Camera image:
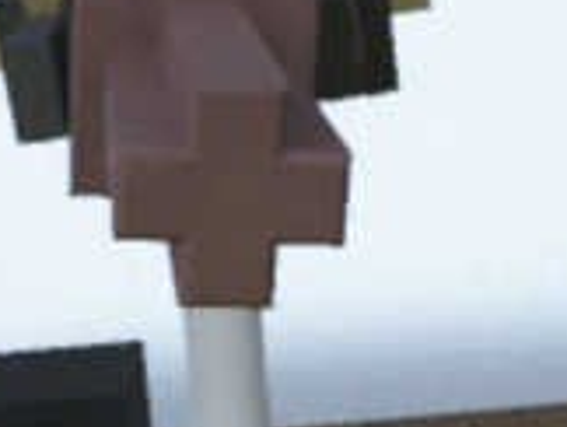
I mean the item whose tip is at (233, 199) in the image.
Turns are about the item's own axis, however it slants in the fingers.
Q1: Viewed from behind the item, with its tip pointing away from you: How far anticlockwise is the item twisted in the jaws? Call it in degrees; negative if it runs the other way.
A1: 12
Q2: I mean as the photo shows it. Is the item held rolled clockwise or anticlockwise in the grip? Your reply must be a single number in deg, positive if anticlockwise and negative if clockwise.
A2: -12
